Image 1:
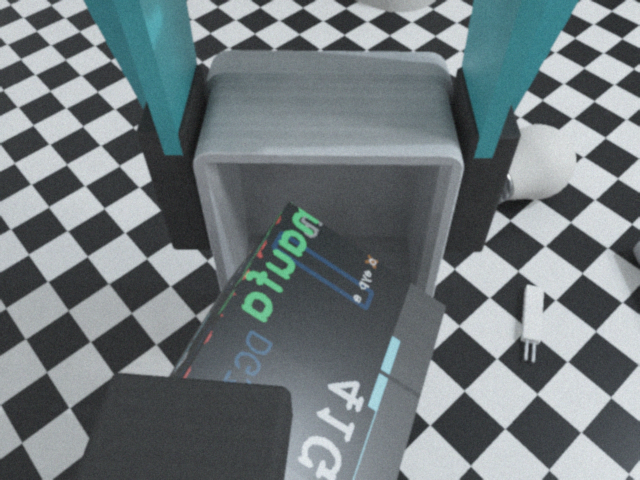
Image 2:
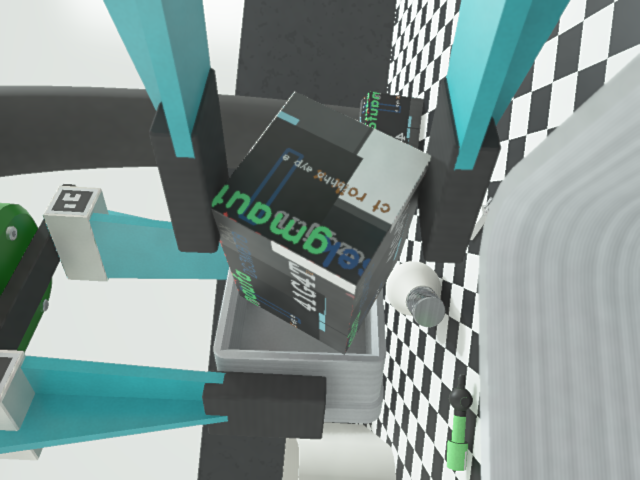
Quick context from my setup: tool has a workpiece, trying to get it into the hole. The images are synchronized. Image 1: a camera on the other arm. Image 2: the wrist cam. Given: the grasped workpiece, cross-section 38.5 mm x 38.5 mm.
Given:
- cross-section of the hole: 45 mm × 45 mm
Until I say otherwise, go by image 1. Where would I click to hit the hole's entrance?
[327, 245]

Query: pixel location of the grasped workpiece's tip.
[327, 292]

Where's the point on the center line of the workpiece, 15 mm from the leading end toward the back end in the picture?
[301, 346]

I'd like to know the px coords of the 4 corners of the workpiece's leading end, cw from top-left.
[289, 200], [446, 305], [355, 362], [227, 281]

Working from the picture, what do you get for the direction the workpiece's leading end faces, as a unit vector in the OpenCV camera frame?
[0.35, -0.69, 0.63]

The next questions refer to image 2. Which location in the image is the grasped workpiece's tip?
[321, 275]

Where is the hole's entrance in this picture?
[303, 292]

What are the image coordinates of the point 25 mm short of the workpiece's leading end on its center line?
[322, 243]

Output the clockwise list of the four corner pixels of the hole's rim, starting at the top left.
[245, 242], [368, 247], [372, 350], [227, 345]

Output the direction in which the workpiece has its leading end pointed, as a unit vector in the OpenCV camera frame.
[-0.01, 0.43, 0.90]

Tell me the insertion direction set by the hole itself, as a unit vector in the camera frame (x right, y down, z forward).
[-0.03, 0.71, 0.70]

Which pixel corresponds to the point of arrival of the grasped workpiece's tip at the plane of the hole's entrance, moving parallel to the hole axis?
[321, 293]

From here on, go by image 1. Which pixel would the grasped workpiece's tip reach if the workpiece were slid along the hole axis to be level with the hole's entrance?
[327, 261]

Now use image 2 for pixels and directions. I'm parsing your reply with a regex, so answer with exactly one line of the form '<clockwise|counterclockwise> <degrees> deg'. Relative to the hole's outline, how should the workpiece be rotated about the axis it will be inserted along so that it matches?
counterclockwise 28 deg

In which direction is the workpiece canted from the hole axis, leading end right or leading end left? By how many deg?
1° right

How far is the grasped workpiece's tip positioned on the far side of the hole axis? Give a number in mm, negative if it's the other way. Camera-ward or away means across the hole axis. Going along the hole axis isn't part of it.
-0.3

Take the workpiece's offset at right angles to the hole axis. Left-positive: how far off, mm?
-5.9 mm

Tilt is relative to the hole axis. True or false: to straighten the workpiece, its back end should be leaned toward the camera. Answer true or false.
false

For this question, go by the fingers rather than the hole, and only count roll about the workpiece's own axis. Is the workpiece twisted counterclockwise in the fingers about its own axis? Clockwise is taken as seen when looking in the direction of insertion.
No

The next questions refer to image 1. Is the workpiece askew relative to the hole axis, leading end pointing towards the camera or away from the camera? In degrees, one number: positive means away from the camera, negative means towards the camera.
0
